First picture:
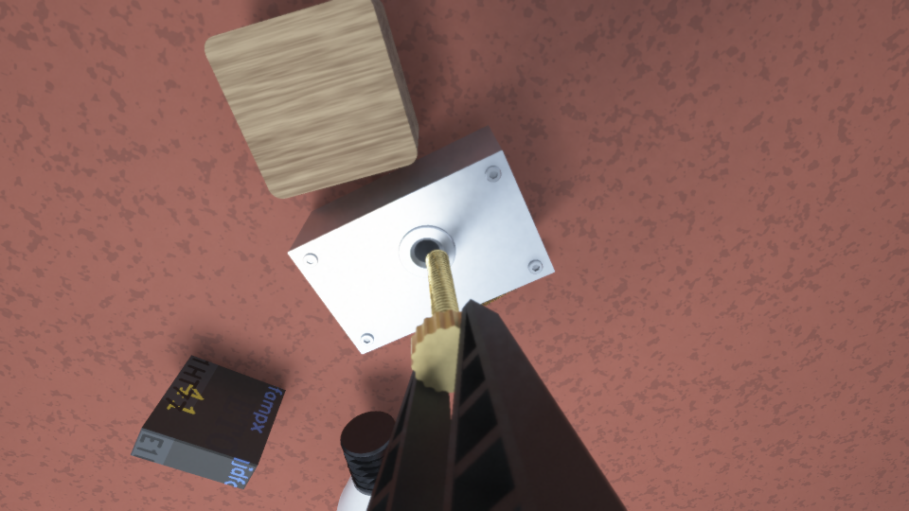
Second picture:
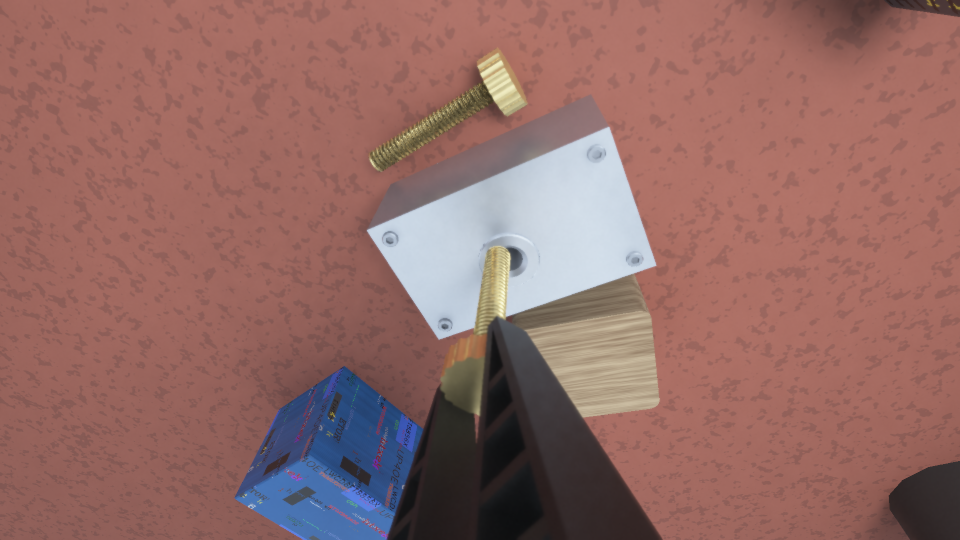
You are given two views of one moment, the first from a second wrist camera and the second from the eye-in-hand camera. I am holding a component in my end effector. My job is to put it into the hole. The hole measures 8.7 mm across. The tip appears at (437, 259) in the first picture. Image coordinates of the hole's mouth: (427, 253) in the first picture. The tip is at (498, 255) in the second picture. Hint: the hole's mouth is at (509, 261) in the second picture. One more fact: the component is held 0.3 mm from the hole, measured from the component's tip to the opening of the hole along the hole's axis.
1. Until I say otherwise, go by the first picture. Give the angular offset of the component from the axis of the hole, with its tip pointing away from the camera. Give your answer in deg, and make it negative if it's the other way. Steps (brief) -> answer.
Tip at (437, 259)
50 mm back along its center line: (450, 349)
If it were straight, that would be at (442, 355)
The difference has a component of 5.4 px towards the camera
At about 3.27 px/mm, that's 5.4 / 3.27 = 1.7 mm
Its back end leans asin(1.7 / 50) = 2° that way, so its tip points away from the camera
So: 2
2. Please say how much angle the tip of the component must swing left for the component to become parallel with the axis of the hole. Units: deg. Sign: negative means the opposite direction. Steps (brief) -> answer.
Tip at (437, 259)
50 mm back along its center line: (450, 349)
If it were straight, that would be at (442, 355)
The difference has a component of 8.5 px right
At about 4.12 px/mm, that's 8.5 / 4.12 = 2.1 mm
Its back end leans asin(2.1 / 50) = 2° that way, so its tip points left
So: -2
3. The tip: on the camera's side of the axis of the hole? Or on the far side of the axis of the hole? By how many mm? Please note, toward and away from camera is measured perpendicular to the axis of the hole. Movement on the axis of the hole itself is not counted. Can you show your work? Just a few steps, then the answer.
The first picture: tip at (437, 259), hole at (427, 253)
The second picture: tip at (498, 255), hole at (509, 261)
Let g be the gap along the axis, d the offset away from the first picture's camera, and s the offset to the right in the first picture
s ≈ 3.5 mm
In the first picture it looks 2.1 mm out along the axis: 0.45 g + 0.89 d - 0.02 s = 2.1
In the second picture it looks -1.9 mm out along the axis: 0.52 g - 0.85 d - 0.02 s = -1.9
Solving: g = 0.3 mm, d = 2.3 mm
So: Far side, 2.3 mm
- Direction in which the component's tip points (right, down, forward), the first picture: [-0.09, -0.43, 0.90]
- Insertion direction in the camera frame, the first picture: [-0.05, -0.46, 0.89]
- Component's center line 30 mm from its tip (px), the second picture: (490, 317)
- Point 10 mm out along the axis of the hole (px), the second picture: (508, 279)
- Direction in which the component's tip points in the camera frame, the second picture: [0.09, -0.56, 0.82]
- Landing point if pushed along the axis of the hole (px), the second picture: (498, 255)
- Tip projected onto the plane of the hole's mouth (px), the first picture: (437, 259)
